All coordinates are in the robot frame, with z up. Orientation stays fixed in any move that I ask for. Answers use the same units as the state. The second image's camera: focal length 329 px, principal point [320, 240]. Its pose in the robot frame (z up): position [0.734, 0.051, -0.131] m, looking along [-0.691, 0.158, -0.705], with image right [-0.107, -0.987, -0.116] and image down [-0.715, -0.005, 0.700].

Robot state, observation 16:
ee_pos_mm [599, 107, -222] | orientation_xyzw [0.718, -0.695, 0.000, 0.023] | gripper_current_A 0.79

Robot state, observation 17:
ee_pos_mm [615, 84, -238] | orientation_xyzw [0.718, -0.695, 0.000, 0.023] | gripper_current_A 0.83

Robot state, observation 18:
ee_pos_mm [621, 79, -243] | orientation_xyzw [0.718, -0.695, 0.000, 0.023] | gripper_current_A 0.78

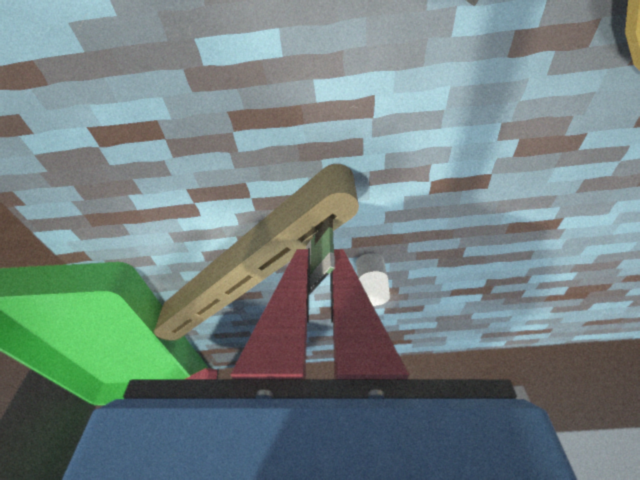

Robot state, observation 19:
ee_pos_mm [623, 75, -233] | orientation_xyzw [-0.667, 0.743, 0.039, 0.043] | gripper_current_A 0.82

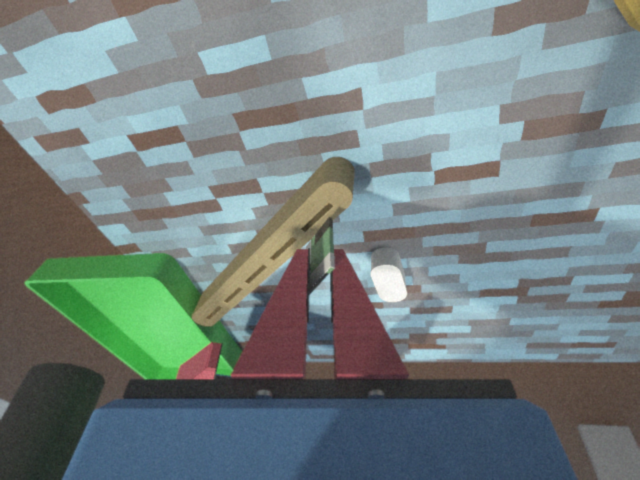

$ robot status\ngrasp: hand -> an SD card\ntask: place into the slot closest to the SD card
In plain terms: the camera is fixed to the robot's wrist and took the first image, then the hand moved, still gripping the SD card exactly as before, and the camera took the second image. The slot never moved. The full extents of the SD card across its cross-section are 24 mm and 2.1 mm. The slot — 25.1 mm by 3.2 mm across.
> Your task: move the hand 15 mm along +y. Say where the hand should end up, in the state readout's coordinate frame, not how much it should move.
[623, 90, -233]
